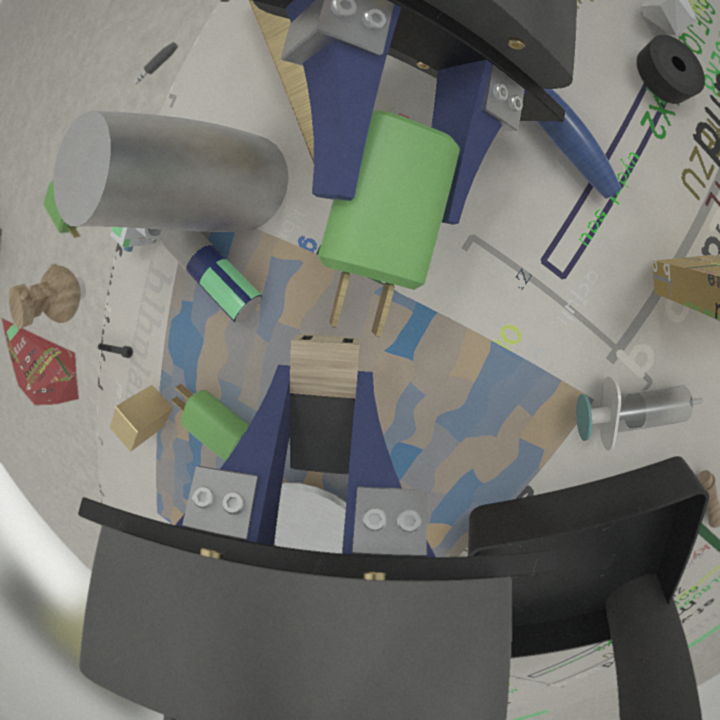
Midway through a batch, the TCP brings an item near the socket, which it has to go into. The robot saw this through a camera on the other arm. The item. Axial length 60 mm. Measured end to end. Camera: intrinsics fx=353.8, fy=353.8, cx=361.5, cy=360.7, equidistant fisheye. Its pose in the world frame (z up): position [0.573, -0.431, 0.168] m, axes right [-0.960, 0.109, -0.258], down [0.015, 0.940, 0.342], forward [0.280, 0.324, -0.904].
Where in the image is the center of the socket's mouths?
(327, 339)
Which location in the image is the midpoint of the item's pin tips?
(354, 330)
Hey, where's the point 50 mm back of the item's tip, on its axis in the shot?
(399, 161)
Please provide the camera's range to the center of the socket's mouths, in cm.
10.8 cm
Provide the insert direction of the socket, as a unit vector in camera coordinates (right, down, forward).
[-0.07, 0.97, 0.23]
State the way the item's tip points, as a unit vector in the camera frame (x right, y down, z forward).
[-0.25, 0.94, 0.23]
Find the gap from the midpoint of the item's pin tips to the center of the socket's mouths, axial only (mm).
4.5 mm
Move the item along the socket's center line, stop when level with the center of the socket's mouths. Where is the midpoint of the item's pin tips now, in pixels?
(353, 345)
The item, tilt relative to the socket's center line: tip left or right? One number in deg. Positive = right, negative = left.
-10
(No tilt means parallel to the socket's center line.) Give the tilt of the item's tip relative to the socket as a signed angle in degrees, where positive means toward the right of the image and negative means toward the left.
-10°
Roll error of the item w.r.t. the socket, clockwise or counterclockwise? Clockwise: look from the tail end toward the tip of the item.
counterclockwise
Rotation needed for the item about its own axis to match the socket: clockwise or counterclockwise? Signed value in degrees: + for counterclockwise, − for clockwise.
-13
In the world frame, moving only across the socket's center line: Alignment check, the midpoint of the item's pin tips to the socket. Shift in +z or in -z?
-z
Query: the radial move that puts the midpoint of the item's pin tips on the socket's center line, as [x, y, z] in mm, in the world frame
[10.0, -0.7, -5.8]
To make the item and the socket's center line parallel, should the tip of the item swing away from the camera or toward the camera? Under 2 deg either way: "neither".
neither
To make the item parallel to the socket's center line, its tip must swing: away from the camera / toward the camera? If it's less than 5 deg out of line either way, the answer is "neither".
neither
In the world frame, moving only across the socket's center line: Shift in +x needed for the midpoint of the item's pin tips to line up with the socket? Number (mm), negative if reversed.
10.0
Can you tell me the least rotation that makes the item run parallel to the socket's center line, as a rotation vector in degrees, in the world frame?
[-2, -1, 10]
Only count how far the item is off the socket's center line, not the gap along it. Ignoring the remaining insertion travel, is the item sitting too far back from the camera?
No.
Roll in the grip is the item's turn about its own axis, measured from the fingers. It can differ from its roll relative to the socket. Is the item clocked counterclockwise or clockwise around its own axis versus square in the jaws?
clockwise
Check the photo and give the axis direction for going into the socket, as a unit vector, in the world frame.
[0.15, 0.98, 0.14]
